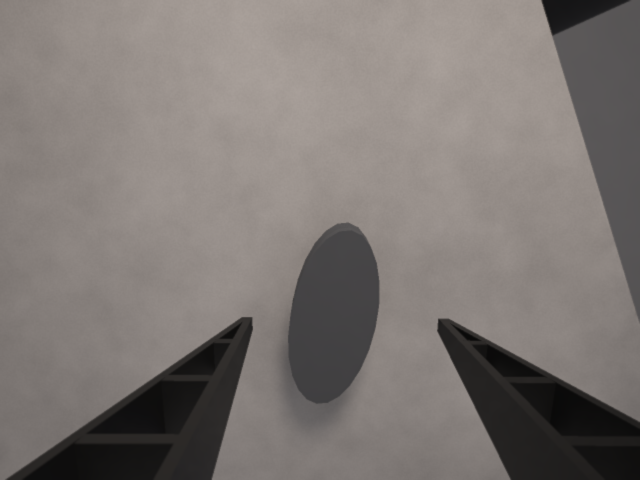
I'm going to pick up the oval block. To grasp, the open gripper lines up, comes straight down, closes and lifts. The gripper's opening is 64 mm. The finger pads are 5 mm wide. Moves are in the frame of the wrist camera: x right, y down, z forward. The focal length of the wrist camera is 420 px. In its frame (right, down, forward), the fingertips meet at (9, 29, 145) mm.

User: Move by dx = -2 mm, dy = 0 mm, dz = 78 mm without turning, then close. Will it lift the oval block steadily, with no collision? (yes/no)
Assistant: yes
